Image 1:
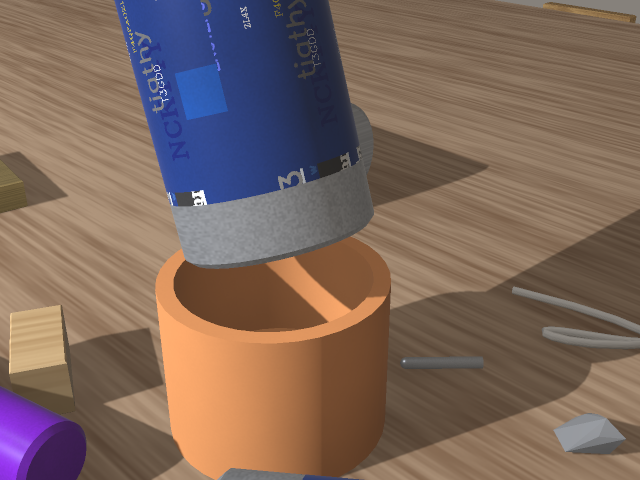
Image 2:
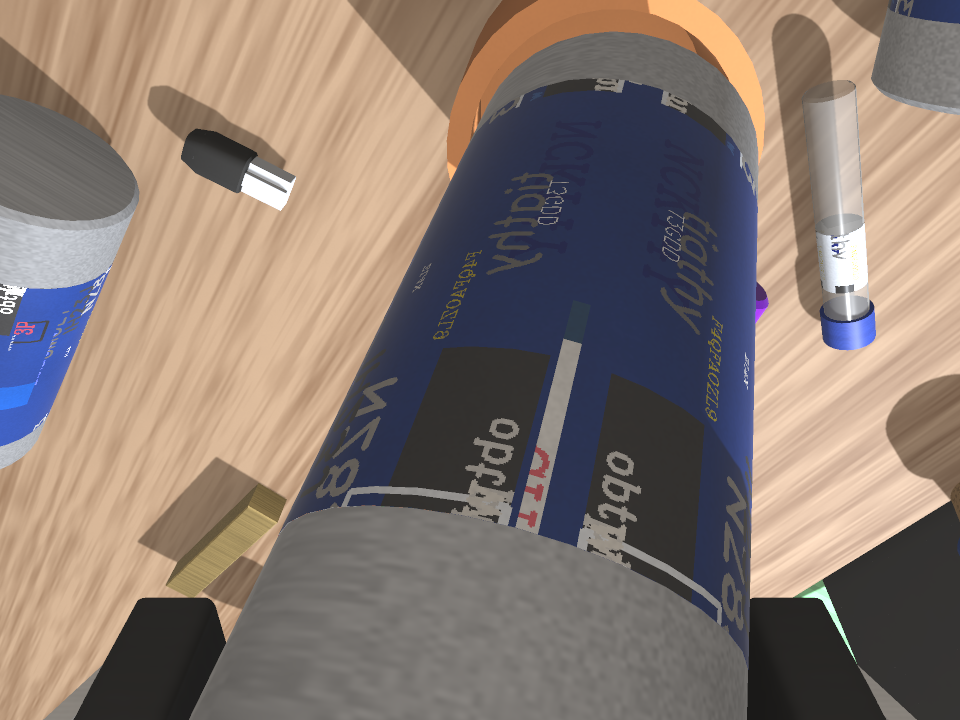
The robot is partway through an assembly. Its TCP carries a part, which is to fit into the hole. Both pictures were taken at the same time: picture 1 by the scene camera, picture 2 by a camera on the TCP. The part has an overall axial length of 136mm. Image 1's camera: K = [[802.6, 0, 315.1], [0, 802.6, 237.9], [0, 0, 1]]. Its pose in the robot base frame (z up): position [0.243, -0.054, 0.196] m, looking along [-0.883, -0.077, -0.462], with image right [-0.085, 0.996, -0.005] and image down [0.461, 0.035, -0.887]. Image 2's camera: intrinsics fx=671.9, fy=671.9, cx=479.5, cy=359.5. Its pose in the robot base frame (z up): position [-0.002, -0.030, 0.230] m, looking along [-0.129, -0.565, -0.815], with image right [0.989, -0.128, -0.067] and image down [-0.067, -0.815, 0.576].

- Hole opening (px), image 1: (273, 275)
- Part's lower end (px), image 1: (280, 238)
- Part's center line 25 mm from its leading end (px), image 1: (262, 164)
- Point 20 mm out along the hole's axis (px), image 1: (272, 223)
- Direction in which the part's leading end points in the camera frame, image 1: [0.22, 0.95, 0.21]
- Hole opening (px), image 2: (601, 157)
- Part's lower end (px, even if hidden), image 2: (611, 165)
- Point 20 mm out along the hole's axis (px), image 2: (608, 185)
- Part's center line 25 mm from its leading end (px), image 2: (594, 233)
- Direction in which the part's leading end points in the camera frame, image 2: [0.26, -0.75, 0.60]
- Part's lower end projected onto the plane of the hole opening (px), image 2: (606, 145)
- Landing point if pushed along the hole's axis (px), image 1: (281, 278)

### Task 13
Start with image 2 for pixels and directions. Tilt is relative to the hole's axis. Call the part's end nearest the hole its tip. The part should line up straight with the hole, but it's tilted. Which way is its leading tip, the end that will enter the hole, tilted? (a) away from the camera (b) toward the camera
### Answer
b

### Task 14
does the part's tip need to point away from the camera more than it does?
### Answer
yes

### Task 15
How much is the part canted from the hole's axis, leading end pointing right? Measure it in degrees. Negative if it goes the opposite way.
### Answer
16.1

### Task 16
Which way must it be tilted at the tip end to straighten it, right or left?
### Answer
left

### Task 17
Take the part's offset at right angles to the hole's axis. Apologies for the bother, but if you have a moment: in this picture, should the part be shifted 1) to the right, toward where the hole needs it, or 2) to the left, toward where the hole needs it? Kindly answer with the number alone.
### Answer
2

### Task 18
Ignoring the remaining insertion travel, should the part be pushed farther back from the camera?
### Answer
Yes.

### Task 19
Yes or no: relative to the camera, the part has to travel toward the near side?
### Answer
No
